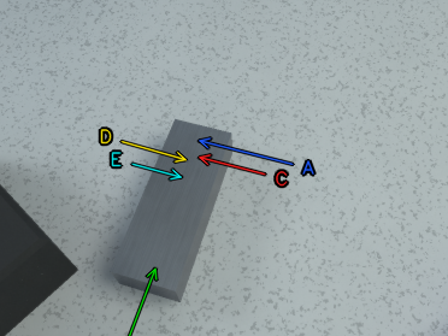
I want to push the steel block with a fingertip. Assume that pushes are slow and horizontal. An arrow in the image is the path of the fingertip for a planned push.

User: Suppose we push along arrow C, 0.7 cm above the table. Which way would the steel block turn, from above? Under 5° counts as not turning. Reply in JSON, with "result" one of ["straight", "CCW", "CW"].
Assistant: {"result": "CCW"}

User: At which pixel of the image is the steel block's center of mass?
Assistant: [177, 206]

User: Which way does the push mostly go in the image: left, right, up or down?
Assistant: left

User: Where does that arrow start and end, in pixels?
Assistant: From [265, 174] to [199, 157]
